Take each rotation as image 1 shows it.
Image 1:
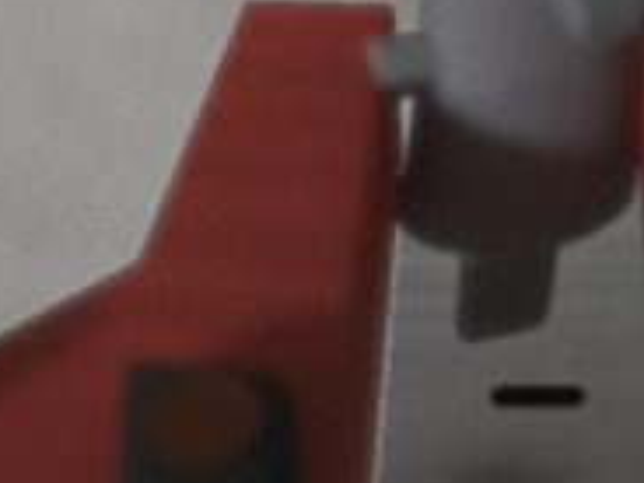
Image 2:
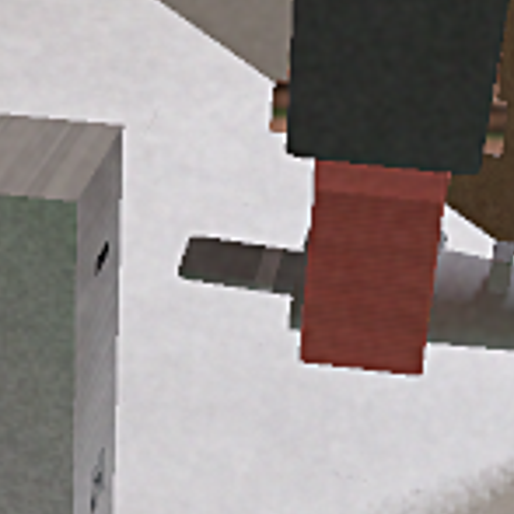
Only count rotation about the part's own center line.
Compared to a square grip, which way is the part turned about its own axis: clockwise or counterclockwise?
counterclockwise

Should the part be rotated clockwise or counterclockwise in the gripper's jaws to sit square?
clockwise

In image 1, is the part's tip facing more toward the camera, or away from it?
away
